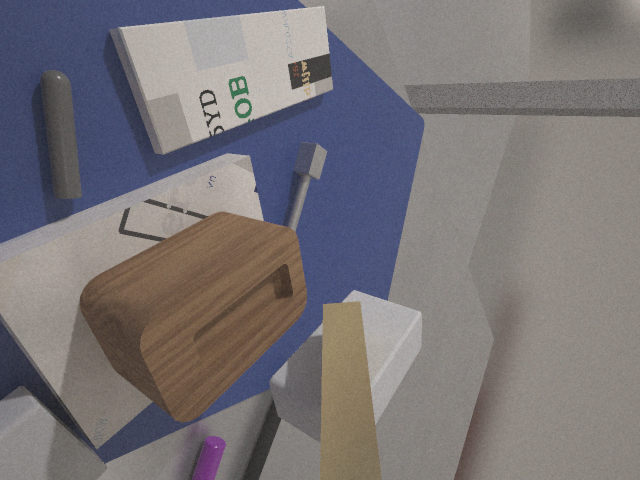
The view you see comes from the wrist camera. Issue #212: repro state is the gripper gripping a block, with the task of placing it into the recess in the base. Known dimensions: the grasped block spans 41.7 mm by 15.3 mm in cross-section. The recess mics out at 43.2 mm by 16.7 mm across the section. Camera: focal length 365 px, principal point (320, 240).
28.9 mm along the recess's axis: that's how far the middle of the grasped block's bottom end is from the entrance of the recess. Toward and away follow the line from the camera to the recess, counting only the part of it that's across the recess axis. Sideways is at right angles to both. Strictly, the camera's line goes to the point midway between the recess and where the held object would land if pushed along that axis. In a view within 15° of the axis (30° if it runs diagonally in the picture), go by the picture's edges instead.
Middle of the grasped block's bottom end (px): (319, 346)
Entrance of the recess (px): (250, 313)
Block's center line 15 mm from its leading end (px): (363, 366)
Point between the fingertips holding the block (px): (347, 352)
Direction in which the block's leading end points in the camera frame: [-0.81, -0.20, 0.55]
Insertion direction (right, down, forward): [-0.81, -0.21, 0.55]
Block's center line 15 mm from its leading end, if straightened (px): (363, 366)
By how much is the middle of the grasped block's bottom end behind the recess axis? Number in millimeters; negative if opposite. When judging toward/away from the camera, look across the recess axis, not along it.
0.3
